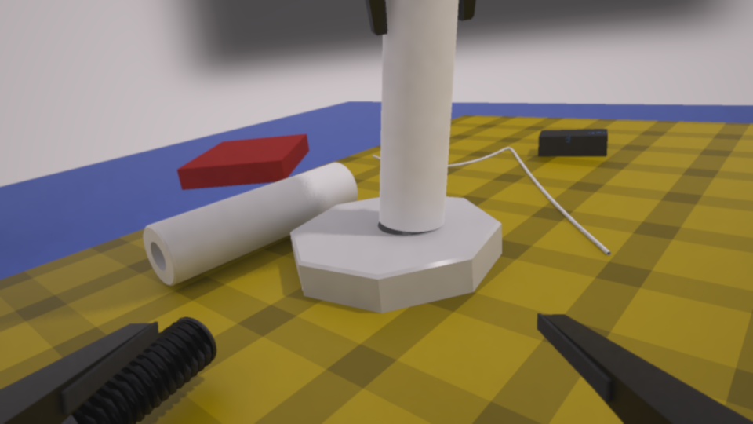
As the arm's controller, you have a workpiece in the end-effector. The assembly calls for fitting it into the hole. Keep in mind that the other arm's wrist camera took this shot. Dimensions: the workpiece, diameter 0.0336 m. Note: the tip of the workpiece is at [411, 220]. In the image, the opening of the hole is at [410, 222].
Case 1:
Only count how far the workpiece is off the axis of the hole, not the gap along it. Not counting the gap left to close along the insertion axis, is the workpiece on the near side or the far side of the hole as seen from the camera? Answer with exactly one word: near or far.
near
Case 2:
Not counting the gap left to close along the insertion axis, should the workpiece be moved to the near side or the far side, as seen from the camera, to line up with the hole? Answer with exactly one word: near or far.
far
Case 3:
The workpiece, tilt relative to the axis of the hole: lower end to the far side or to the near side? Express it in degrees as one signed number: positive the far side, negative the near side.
-1
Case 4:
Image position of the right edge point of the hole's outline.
[442, 219]
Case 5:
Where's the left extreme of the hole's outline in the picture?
[377, 225]
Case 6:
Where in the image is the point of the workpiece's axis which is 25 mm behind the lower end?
[413, 173]
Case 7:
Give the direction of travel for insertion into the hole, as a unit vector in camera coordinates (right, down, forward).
[0.10, 0.93, 0.34]
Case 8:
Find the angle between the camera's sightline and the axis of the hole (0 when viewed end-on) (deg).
69
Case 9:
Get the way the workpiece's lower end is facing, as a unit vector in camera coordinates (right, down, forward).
[-0.02, 0.95, 0.32]
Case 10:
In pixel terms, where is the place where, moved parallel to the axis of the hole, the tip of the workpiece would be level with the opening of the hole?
[411, 224]
